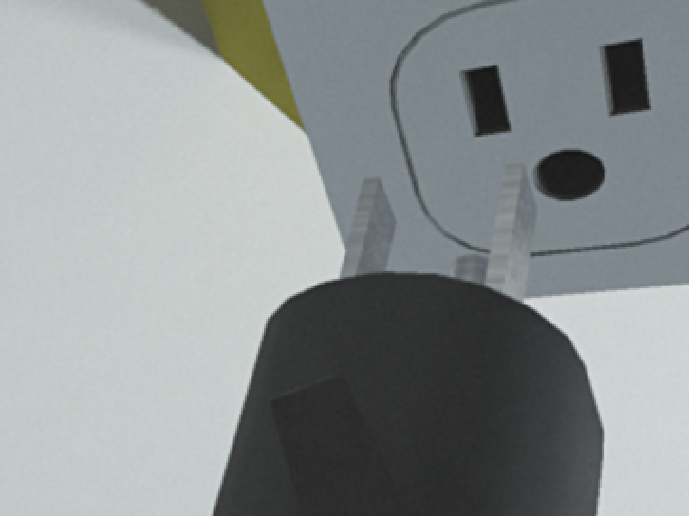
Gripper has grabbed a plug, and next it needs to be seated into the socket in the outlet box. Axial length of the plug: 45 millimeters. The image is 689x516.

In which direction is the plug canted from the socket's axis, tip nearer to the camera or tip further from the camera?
nearer

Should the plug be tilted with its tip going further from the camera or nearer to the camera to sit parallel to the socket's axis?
further

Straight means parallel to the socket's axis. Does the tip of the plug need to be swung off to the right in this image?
No.

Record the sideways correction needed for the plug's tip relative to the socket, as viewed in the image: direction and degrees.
Left, 4°

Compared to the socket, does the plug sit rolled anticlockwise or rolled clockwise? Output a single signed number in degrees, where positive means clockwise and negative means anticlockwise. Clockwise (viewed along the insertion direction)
-2
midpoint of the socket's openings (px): (560, 130)
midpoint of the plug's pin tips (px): (461, 227)
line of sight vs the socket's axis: 37°
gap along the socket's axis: 16.9 mm
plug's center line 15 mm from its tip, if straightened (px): (449, 338)
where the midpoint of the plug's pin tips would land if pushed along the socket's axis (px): (473, 121)
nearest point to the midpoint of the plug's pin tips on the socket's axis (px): (556, 240)
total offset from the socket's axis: 8.4 mm
